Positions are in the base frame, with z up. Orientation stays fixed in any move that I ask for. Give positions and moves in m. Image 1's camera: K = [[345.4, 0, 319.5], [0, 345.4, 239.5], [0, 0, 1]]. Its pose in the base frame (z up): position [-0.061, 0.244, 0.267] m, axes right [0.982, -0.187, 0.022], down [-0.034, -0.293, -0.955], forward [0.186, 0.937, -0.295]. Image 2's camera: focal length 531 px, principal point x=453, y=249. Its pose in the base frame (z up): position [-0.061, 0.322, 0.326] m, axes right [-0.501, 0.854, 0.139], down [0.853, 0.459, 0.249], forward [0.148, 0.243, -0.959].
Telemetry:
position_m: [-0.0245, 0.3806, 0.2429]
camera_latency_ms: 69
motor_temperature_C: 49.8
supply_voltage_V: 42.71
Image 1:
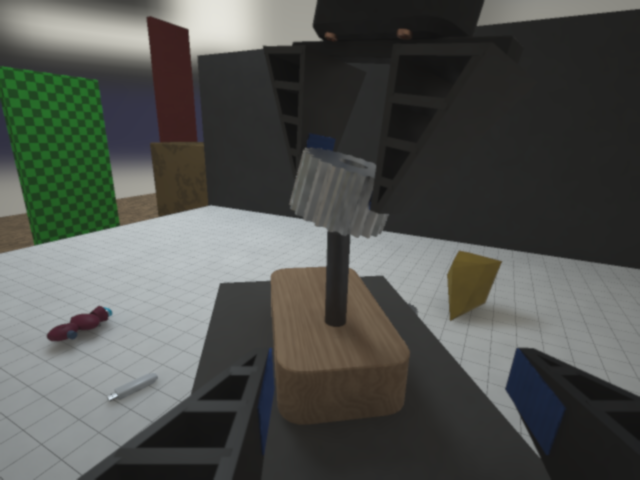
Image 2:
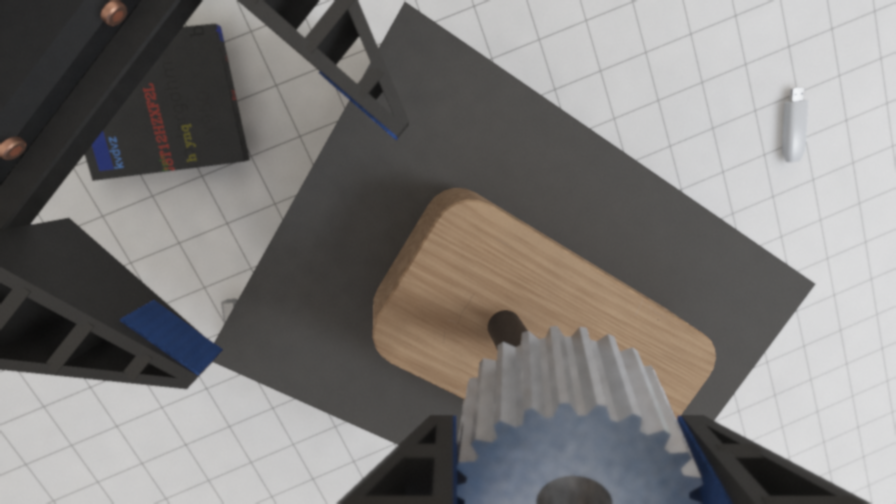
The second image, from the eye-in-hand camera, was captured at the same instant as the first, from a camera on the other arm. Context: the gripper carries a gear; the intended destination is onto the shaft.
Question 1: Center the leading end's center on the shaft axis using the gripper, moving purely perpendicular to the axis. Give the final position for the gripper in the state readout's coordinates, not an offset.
[-0.0226, 0.3818, 0.2429]
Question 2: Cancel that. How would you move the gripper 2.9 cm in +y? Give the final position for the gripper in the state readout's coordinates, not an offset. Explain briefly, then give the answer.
Now at [-0.0245, 0.3806, 0.2429]
Move by [0.0000, 0.0290, 0.0000]
x: -0.0245 + 0.0000 = -0.0245
y: 0.3806 + 0.0290 = 0.4096
z: 0.2429 + 0.0000 = 0.2429
Answer: [-0.0245, 0.4096, 0.2429]
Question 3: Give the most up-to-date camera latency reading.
69 ms
